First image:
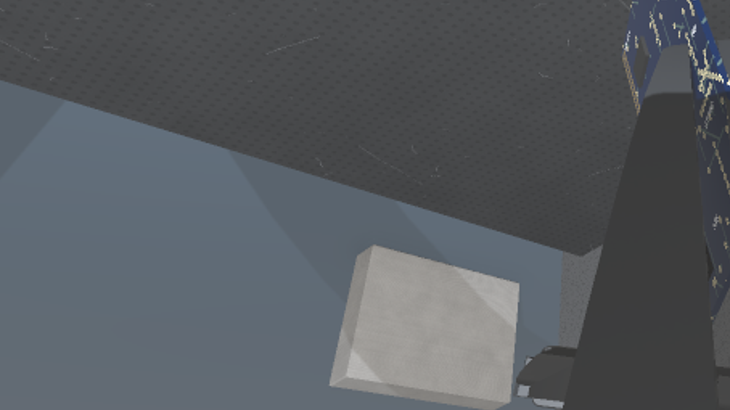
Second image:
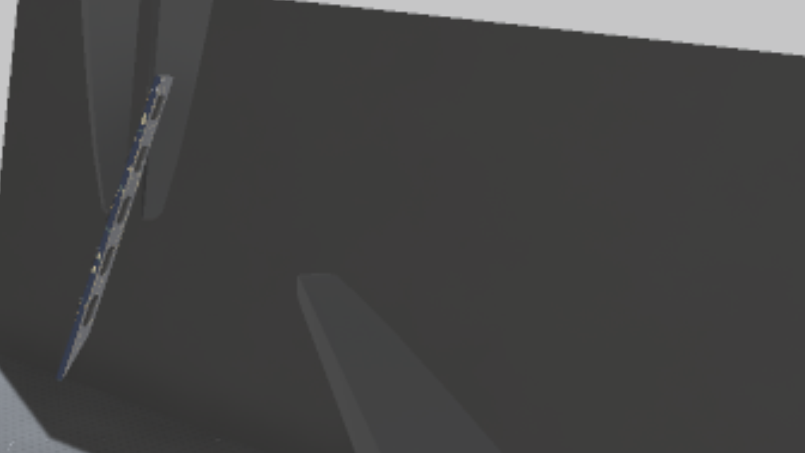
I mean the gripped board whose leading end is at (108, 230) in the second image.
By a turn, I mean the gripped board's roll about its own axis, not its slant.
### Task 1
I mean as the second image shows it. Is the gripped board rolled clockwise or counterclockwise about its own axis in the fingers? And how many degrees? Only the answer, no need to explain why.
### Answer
Clockwise, 11.3 degrees
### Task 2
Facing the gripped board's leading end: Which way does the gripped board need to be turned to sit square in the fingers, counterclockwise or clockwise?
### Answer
Counterclockwise
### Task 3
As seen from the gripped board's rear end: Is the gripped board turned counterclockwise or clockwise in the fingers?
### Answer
Counterclockwise
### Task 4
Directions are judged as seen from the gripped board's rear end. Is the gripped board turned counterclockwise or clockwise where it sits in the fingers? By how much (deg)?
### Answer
Counterclockwise, 11.3 degrees
